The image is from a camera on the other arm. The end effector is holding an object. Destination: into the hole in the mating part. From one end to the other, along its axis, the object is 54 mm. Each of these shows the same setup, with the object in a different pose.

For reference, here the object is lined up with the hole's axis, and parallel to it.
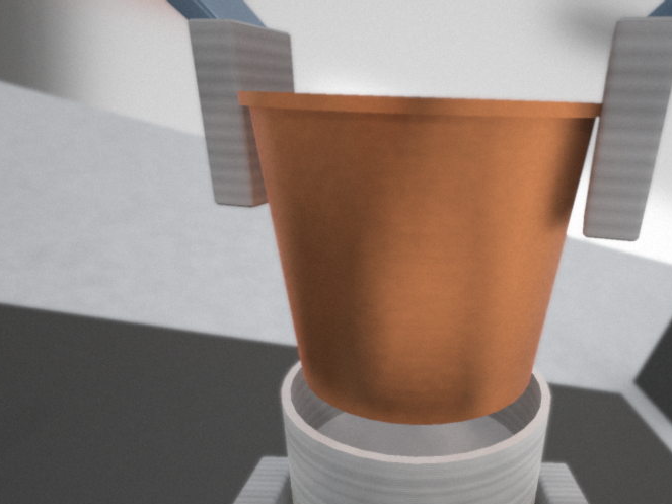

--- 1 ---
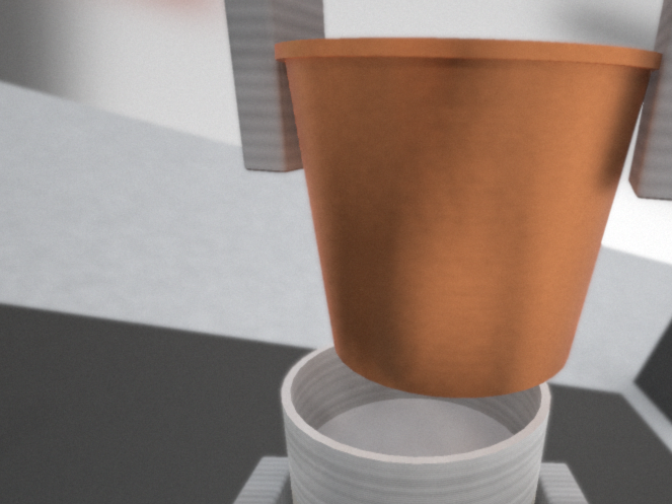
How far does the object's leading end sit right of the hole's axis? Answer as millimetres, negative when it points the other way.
7.3
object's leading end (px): (450, 337)
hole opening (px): (416, 381)

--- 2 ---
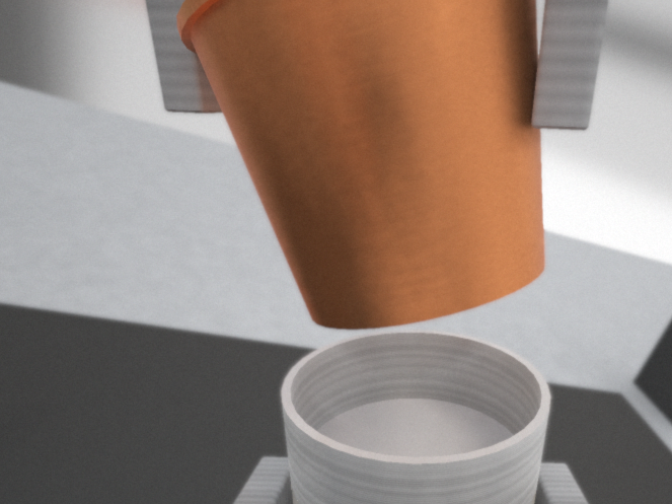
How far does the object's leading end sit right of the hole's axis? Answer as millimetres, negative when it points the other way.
1.5
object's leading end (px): (426, 285)
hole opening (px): (416, 381)

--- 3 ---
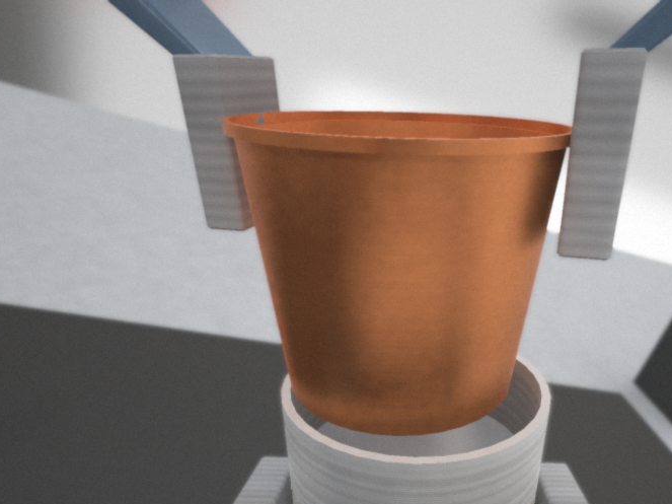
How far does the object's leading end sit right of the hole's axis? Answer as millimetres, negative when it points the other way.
-3.6
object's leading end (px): (401, 371)
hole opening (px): (416, 381)

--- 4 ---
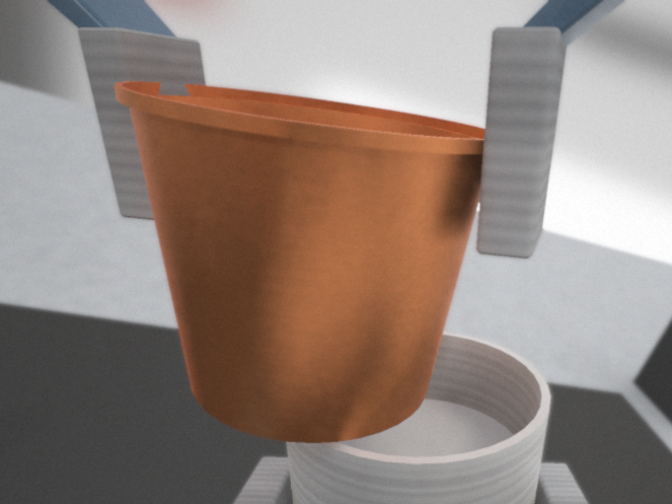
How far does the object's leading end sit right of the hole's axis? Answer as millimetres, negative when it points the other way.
-23.3
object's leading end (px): (314, 373)
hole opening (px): (416, 381)

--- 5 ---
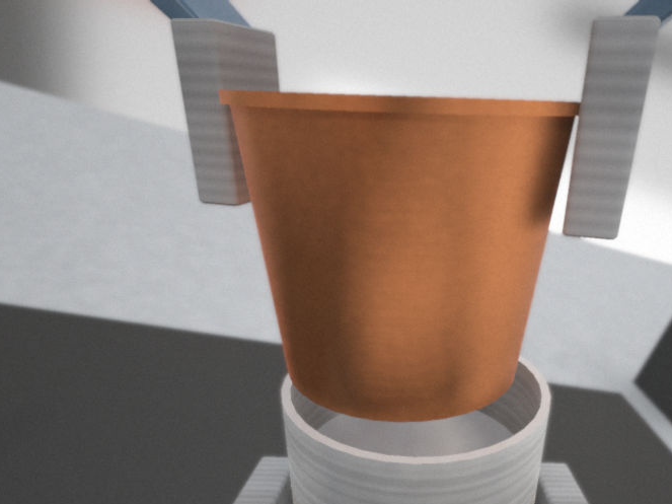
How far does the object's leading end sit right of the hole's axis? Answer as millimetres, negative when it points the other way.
-3.3
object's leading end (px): (403, 360)
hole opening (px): (416, 381)

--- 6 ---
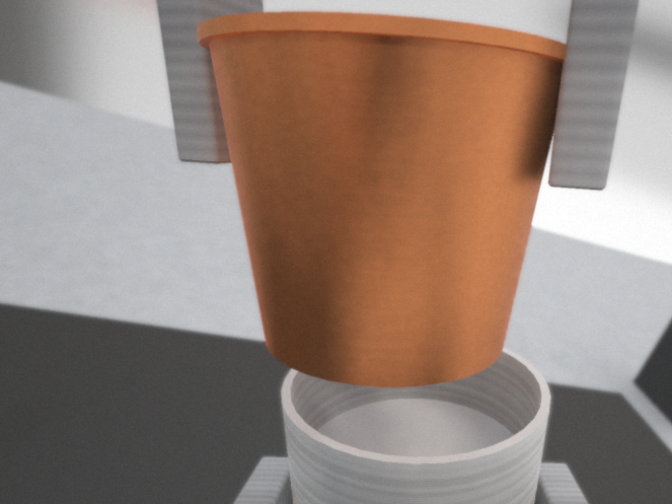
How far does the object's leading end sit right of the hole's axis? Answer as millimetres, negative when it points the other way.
-7.0
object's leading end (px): (386, 334)
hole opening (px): (416, 381)

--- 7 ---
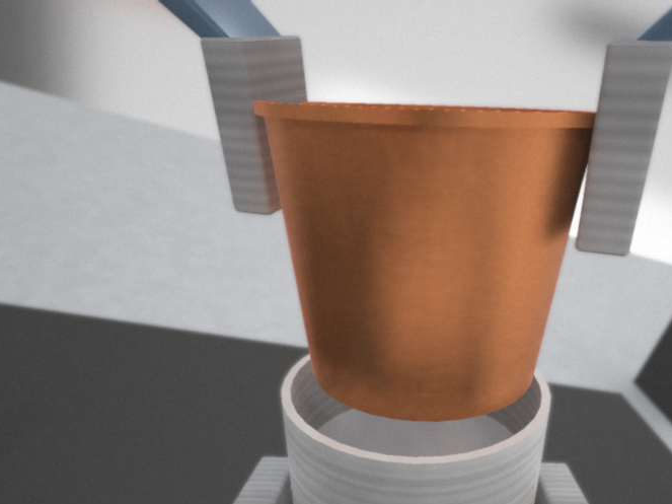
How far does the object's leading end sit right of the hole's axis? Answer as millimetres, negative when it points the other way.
1.4
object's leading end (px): (423, 361)
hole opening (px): (416, 381)
